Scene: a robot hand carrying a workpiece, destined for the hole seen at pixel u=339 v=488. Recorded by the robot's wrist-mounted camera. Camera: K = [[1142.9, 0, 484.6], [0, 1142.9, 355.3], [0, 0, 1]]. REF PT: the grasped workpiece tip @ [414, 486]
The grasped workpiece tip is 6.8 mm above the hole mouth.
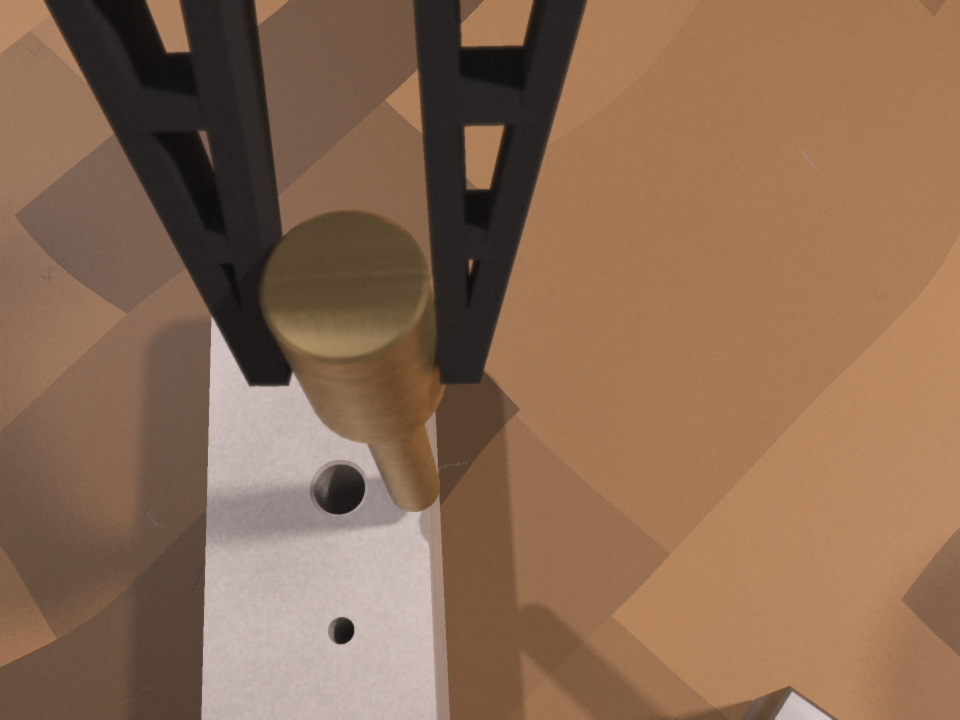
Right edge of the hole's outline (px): [364, 488]
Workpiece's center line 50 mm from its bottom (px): [376, 376]
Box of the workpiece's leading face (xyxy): [388, 461, 440, 512]
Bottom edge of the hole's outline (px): [337, 513]
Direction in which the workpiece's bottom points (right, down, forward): [0.03, 0.36, 0.93]
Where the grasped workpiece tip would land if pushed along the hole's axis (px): [419, 496]
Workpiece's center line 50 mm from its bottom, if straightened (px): [362, 384]
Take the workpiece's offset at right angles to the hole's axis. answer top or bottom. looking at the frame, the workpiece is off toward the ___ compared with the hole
bottom
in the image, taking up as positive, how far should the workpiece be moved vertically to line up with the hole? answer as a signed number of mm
+2 mm
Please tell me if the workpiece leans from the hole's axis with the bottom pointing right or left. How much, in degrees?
Left, 2 deg
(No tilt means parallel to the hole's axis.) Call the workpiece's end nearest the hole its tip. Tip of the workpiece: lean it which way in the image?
Right
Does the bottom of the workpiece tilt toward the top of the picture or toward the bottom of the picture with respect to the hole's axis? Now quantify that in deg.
Down, 1 deg
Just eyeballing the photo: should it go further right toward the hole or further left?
It should go further left.
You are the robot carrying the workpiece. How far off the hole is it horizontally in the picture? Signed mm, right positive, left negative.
+13 mm
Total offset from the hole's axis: 13 mm
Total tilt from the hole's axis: 2 deg
